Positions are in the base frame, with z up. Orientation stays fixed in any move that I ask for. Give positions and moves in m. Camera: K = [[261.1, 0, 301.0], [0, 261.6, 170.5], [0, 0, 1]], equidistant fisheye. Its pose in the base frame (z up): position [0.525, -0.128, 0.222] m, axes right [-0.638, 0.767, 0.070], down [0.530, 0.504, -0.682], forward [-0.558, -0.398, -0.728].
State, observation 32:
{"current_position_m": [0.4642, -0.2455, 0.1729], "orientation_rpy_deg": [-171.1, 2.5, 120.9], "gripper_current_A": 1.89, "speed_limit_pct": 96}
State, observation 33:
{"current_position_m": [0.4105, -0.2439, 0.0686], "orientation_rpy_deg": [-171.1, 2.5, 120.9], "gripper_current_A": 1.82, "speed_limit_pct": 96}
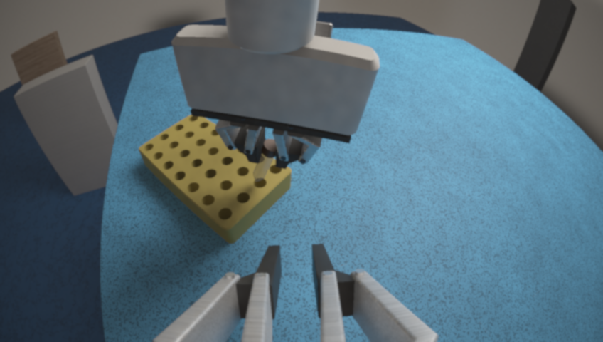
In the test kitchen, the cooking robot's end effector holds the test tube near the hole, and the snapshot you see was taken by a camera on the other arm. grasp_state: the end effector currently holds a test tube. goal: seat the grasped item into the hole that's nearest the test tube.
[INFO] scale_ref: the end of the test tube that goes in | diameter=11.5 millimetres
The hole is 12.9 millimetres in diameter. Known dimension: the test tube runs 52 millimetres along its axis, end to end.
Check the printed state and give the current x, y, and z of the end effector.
[0.4105, -0.2439, 0.0686]
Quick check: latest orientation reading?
[-171.1, 2.5, 120.9]
